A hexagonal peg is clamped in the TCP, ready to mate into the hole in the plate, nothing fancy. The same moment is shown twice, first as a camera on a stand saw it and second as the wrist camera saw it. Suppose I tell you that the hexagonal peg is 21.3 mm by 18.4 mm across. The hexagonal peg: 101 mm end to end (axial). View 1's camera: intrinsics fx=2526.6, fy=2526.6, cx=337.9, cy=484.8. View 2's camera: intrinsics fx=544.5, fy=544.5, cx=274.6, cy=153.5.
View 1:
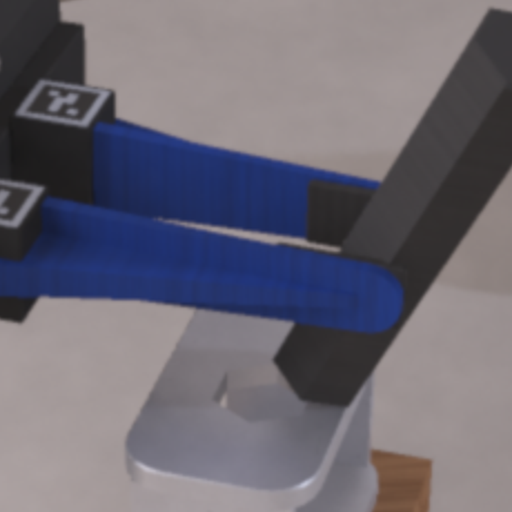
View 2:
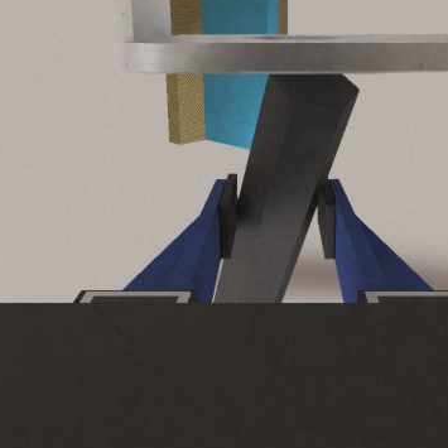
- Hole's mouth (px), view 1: (263, 392)
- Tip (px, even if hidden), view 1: (319, 368)
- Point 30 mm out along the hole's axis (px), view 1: (266, 269)
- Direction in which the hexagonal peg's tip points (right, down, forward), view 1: [-0.36, 0.51, 0.78]
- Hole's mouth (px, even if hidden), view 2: (293, 62)
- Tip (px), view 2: (315, 79)
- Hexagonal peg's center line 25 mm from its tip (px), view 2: (289, 164)
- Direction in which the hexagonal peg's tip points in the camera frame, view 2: [0.21, -0.77, -0.61]
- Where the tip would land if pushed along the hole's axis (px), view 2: (316, 58)
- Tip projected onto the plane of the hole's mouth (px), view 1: (318, 387)
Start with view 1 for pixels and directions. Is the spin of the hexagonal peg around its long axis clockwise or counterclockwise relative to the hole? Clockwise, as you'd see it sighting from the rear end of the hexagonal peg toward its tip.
Clockwise
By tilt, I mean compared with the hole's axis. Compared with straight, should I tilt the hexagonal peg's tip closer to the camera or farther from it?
Closer to the camera.
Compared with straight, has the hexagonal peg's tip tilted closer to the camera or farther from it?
Farther from the camera.
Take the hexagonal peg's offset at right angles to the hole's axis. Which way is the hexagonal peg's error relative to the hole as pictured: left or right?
Right
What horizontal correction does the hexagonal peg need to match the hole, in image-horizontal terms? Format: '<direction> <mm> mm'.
left 11.2 mm
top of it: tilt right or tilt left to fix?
left
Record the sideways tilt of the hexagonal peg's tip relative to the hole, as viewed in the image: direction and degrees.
Left, 19.3°
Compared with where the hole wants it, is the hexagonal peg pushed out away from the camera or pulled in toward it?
Pushed out
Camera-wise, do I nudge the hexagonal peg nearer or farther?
nearer
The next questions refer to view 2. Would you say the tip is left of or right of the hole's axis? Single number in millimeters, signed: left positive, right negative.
-4.7
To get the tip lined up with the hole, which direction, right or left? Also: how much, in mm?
4.7 mm left
